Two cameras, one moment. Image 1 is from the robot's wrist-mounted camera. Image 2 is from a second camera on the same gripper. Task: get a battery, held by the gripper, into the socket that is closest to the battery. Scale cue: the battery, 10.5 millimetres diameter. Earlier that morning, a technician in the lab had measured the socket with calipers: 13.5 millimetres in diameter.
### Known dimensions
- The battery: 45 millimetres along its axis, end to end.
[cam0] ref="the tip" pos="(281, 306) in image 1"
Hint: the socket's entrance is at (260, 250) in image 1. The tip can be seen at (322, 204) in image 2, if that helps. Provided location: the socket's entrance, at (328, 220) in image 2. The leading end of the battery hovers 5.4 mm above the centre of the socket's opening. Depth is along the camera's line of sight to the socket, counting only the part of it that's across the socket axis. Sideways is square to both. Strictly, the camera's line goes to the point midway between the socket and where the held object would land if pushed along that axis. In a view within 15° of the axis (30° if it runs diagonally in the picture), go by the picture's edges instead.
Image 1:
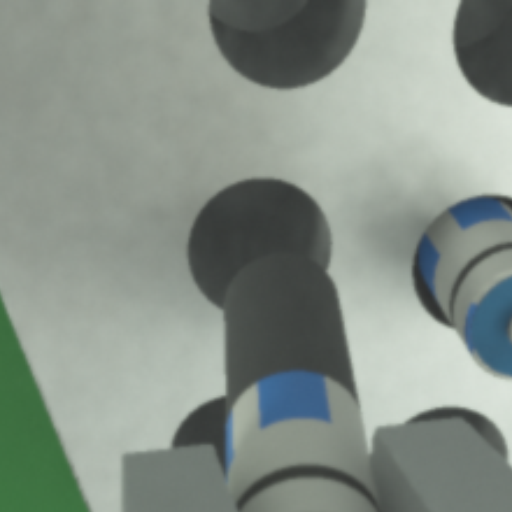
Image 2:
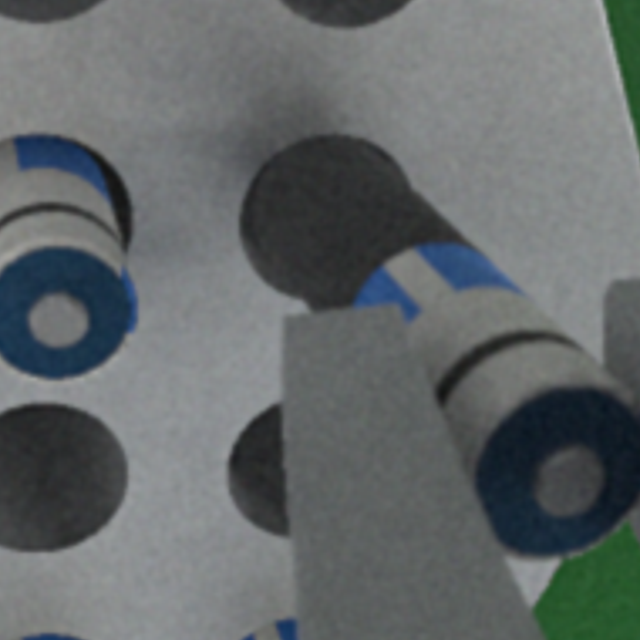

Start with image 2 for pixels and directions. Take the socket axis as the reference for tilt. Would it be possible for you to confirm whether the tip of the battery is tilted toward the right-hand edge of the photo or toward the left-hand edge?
It is tilted toward the left-hand edge.

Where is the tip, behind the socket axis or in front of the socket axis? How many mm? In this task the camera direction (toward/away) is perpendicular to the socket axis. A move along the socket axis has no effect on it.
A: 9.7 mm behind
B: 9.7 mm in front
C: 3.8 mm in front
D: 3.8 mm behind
C

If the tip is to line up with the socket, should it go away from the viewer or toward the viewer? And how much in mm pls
Away, 3.8 mm

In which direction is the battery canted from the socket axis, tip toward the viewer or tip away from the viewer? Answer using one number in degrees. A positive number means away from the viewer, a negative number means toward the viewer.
1

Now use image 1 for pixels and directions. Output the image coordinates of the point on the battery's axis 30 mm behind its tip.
(299, 473)

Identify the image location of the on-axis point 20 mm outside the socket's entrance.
(284, 328)

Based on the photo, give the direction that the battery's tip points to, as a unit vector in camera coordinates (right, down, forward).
[0.01, -0.56, 0.83]

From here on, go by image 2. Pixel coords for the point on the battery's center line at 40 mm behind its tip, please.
(532, 440)

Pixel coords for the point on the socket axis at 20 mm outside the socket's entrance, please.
(392, 335)

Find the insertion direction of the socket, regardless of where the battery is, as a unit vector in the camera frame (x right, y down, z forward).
[-0.23, -0.48, 0.84]

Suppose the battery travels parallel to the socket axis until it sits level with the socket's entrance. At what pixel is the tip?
(307, 177)

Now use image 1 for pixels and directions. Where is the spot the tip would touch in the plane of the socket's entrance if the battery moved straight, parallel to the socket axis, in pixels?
(275, 286)
